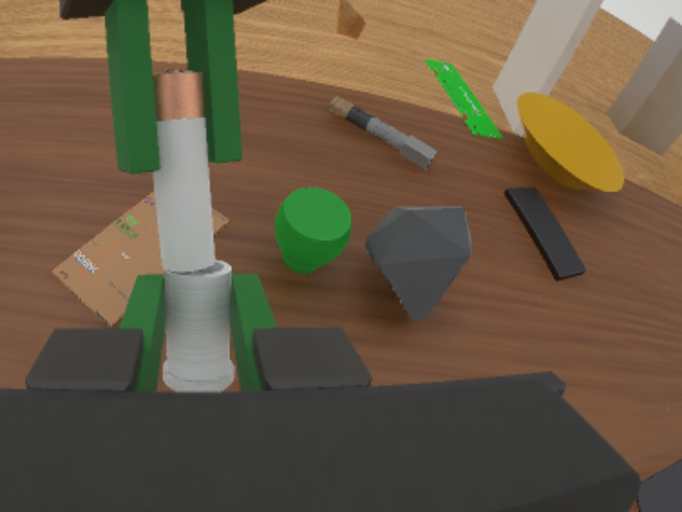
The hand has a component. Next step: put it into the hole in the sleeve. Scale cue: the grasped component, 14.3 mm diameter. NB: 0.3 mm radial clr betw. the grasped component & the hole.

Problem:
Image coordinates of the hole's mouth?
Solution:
(197, 266)
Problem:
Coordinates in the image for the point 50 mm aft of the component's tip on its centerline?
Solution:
(173, 75)
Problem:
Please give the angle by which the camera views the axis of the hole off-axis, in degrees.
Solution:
74 deg
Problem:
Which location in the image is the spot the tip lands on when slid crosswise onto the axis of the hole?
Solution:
(197, 260)
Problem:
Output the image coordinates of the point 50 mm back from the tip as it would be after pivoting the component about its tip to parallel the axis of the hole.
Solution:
(189, 75)
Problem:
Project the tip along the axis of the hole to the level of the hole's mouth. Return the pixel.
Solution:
(188, 270)
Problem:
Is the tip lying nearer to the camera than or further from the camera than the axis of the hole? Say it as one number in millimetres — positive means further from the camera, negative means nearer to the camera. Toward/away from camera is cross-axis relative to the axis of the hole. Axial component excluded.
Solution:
-4
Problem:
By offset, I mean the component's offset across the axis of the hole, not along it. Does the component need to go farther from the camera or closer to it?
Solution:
Farther from the camera, by 4 mm.
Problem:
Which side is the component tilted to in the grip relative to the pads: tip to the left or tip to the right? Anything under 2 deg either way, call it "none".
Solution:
none
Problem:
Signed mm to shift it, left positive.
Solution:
-2 mm
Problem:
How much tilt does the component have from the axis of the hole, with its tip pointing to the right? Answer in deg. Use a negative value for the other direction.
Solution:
5
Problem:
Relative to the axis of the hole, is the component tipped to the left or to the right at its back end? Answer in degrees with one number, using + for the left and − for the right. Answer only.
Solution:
5
